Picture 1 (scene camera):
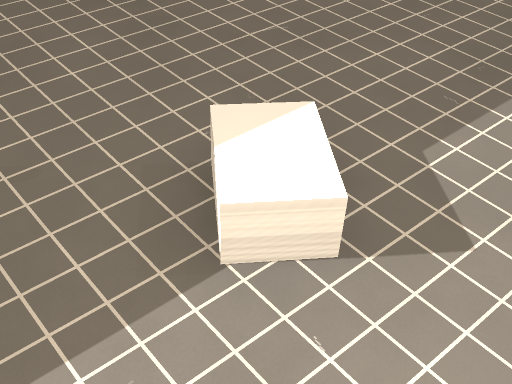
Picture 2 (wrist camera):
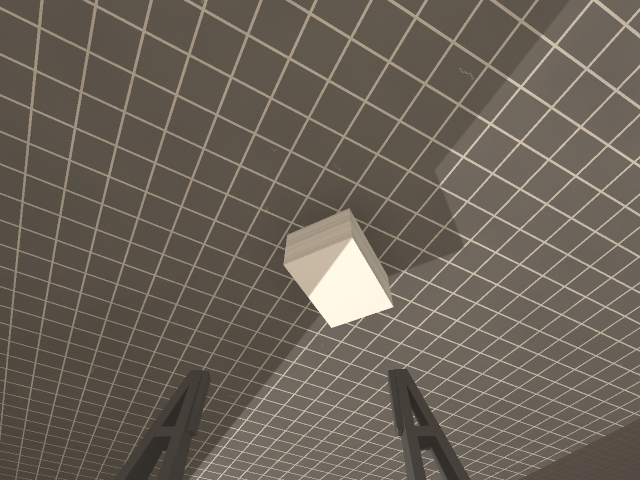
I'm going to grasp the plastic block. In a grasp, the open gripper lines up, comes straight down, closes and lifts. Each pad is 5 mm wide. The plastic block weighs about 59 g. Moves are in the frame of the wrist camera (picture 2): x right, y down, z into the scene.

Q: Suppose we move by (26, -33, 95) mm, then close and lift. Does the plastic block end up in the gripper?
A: No
